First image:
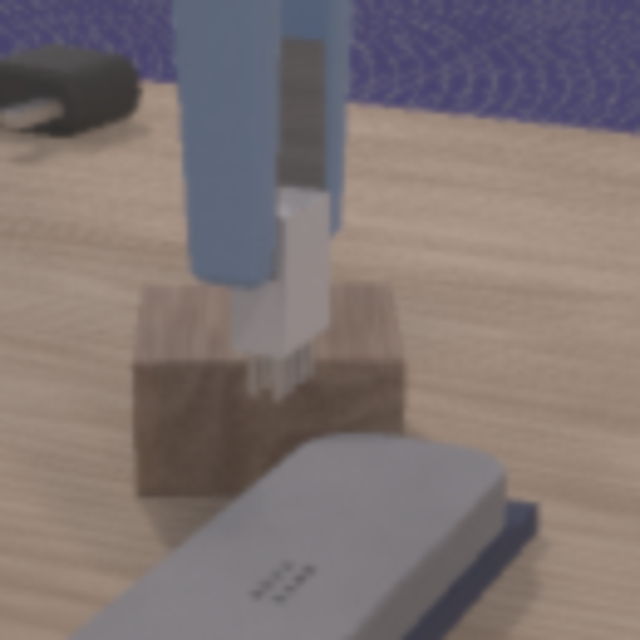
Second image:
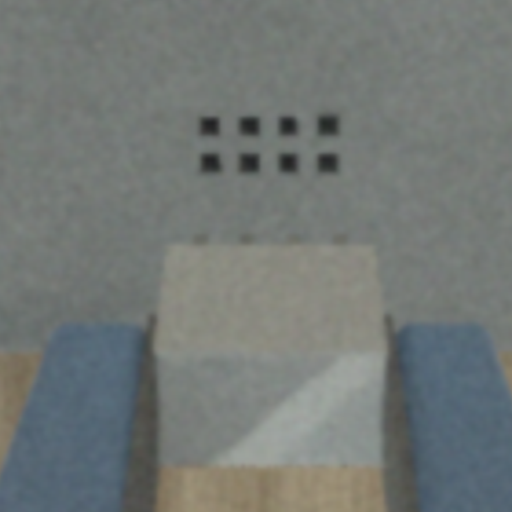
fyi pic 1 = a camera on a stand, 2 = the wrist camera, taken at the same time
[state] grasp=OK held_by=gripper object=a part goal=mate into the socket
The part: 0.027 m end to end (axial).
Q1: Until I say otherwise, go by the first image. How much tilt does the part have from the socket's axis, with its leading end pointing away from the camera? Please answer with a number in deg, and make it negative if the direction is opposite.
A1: 0
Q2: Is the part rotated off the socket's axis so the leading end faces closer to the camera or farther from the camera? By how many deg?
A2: 0°
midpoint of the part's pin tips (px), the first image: [281, 385]
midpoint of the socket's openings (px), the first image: [282, 582]
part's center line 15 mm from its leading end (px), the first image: [281, 284]
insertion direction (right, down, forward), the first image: [0.00, 0.96, 0.27]
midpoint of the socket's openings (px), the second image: [269, 144]
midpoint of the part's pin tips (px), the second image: [270, 263]
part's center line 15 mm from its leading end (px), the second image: [270, 338]
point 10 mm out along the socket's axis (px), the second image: [269, 181]
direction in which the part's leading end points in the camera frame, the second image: [0.00, -0.28, 0.96]
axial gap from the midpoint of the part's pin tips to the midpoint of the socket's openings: 30.1 mm
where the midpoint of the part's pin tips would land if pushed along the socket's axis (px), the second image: [269, 142]
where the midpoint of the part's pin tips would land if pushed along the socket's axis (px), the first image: [284, 582]
